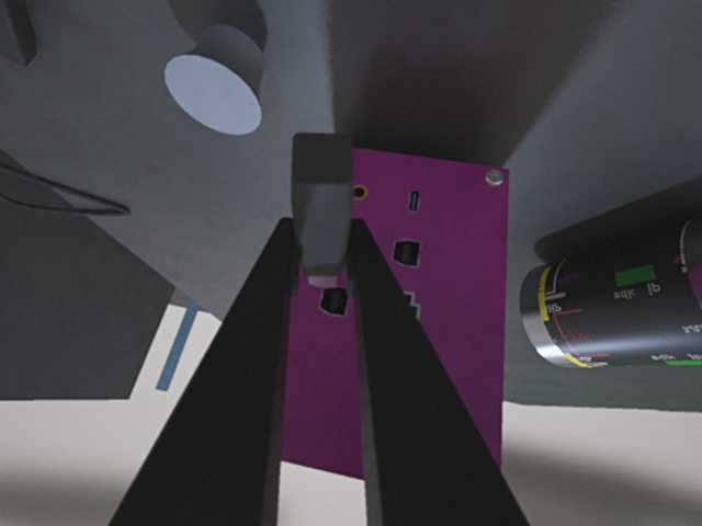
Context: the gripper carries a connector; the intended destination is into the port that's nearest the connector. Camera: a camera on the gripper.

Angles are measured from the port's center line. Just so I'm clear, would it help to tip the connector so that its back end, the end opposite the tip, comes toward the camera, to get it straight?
No
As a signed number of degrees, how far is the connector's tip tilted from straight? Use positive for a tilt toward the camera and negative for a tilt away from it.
-3°
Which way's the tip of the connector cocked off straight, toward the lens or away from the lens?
Away
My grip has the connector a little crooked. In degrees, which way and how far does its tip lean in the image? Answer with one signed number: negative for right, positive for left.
6°
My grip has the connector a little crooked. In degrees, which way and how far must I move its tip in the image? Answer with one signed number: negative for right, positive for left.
-6°
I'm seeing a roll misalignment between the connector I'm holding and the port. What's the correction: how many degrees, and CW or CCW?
13° CW
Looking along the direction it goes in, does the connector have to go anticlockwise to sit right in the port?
No
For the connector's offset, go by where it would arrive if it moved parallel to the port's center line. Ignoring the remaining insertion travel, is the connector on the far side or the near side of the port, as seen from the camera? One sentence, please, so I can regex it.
It is on the far side.
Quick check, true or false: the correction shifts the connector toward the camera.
True
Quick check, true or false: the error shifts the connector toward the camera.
False
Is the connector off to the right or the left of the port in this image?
The left
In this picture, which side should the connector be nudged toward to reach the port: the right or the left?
It should be nudged toward the right.
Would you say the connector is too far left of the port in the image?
Yes
